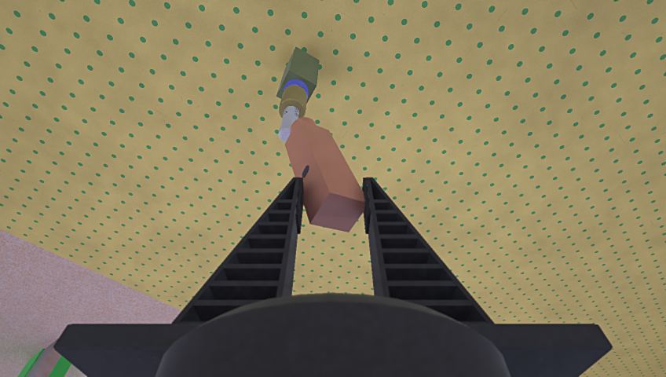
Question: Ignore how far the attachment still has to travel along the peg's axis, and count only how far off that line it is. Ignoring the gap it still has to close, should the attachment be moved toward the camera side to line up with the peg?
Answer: No

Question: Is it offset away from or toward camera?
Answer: Toward

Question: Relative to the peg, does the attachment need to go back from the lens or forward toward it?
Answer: Back from the lens, 7.9 mm.

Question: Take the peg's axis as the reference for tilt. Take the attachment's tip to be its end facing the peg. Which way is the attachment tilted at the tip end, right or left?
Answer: Left

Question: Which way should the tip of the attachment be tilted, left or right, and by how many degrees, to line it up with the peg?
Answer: Right, 15 degrees

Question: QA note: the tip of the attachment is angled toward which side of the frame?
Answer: Left

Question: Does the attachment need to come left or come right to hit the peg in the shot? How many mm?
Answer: Left, 8.3 mm

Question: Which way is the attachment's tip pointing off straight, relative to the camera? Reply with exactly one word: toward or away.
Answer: away
